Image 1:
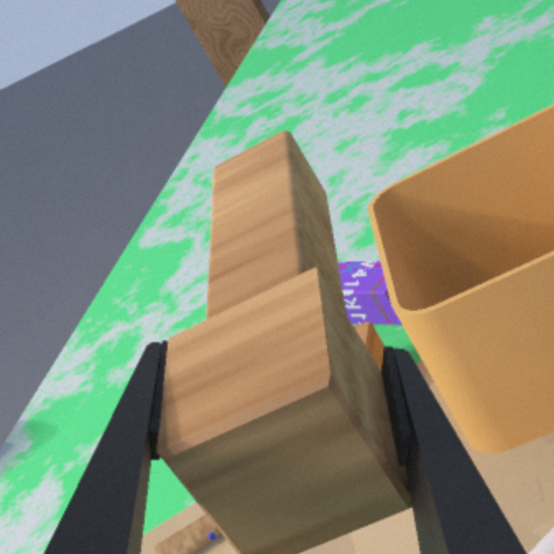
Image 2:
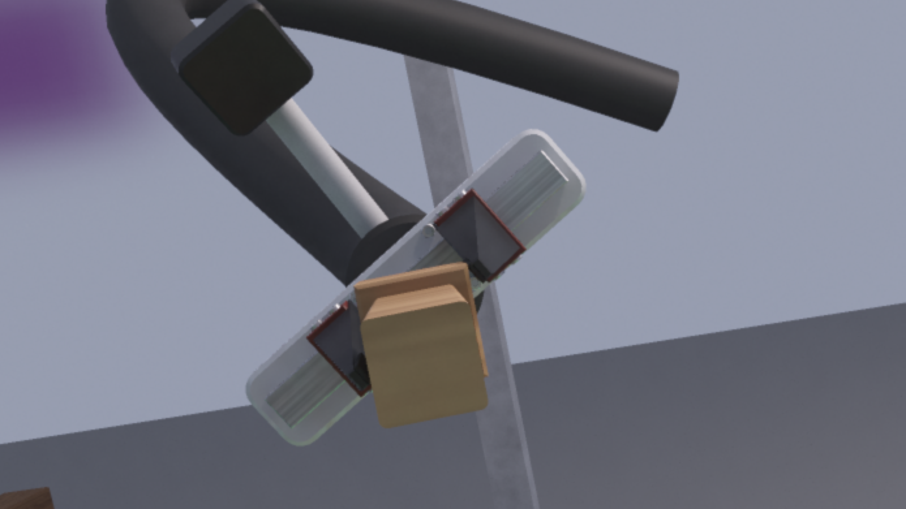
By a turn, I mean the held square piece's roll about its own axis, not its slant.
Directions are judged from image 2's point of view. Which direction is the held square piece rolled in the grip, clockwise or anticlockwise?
clockwise

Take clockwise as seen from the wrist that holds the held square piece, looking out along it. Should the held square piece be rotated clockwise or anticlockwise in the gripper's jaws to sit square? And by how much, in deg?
31.0° clockwise

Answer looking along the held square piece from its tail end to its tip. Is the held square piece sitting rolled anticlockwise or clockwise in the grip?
anticlockwise
